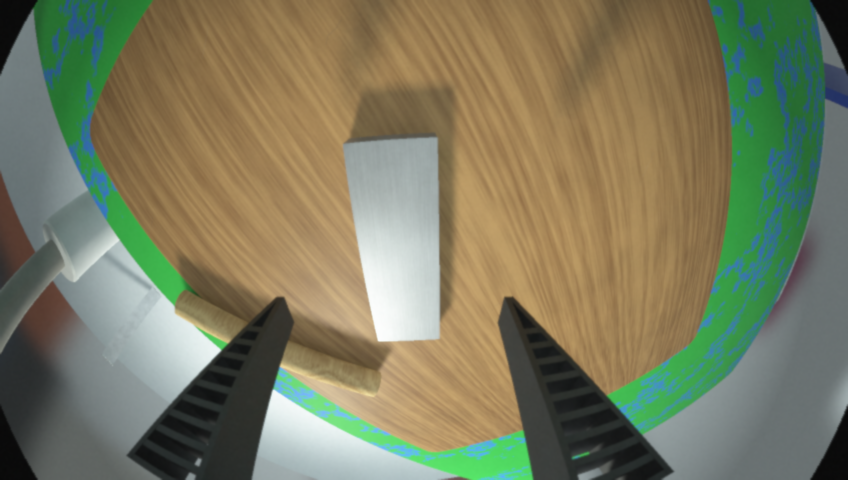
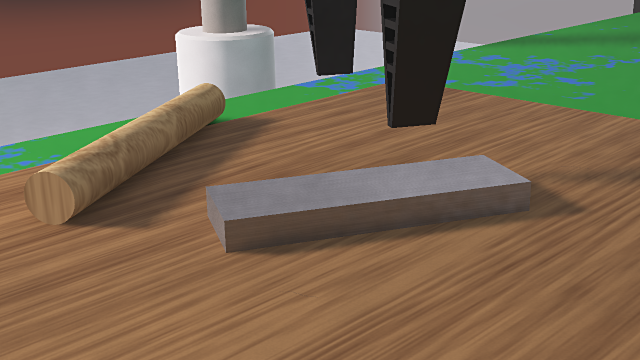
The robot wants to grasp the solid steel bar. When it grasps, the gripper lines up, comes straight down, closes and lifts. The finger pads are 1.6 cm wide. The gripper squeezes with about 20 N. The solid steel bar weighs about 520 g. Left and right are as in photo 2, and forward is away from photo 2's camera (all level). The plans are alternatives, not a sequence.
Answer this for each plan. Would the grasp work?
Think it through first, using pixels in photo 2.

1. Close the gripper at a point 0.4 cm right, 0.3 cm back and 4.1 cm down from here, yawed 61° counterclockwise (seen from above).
Open fingertips: [269, 187] and [492, 201]
Their height above the table: 0.9 cm
Way in: a finger hits the solid steel bar at [267, 181].
Answer: No

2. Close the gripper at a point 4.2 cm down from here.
Open fingertips: [336, 163] and [407, 236]
Their height above the table: 0.7 cm
Way in: clear.
The fingers overlap it by 0.5 cm from their tips.
Width at the pads: 4.0 cm
Once gripped, the pads press on it head-on.
Weight: about 520 g
Center of mass: [368, 198], 0.1 cm horizontally from the middle of where it's gripped
The pads can hold that.
Answer: Yes

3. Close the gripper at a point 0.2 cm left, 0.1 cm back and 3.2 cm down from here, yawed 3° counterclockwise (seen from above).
Open fingertips: [327, 143] and [410, 210]
Their height above the table: 1.7 cm
Way in: clear.
Between the pads: nothing. They close 0.5 cm short of it.
Answer: No

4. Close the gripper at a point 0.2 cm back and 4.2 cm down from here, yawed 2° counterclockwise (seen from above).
Open fingertips: [333, 165] and [411, 238]
Their height above the table: 0.7 cm
Way in: clear.
The fingers overlap it by 0.6 cm from their tips.
Width at the pads: 4.0 cm
Once gripped, the pads press on it head-on.
Weight: about 520 g
Center of mass: [368, 198], 0.0 cm horizontally from the middle of where it's gripped
The pads can hold that.
Answer: Yes

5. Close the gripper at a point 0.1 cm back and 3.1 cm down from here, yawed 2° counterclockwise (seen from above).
Open fingertips: [333, 142] and [411, 209]
Their height above the table: 1.8 cm
Way in: clear.
Between the pads: nothing. They close 0.5 cm short of it.
Answer: No
